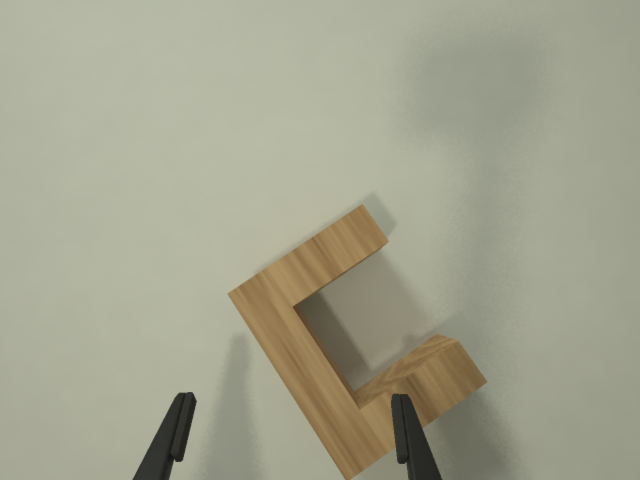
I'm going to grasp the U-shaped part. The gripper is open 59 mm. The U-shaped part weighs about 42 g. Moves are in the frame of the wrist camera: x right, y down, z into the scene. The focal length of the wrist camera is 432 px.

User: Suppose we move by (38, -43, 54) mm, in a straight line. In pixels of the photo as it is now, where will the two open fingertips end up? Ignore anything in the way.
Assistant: (321, 250) and (460, 250)

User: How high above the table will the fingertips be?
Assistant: -6 mm

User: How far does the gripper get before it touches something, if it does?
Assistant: About 22 mm
